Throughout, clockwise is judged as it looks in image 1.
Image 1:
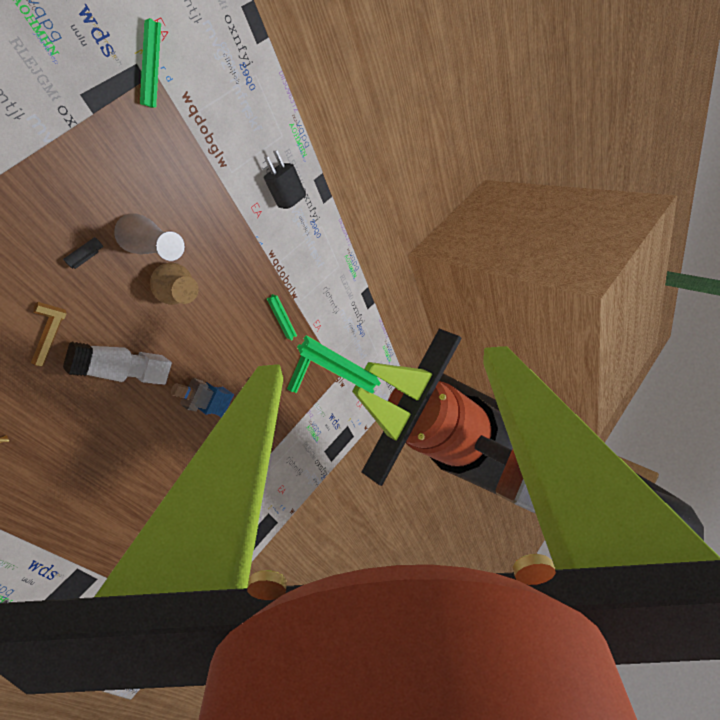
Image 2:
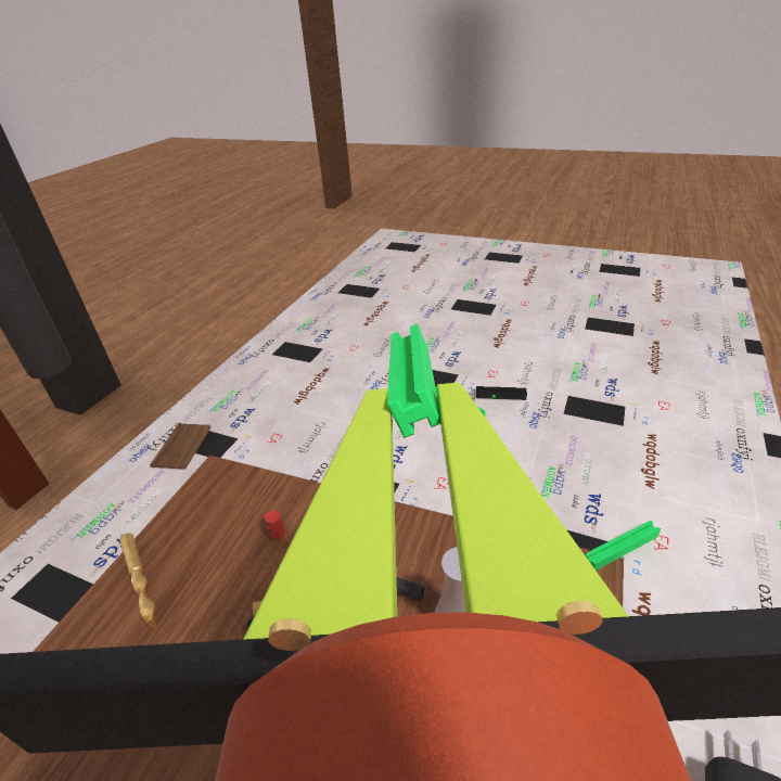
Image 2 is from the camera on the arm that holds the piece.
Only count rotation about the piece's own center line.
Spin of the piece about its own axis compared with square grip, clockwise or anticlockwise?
clockwise
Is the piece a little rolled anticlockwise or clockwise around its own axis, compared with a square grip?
clockwise
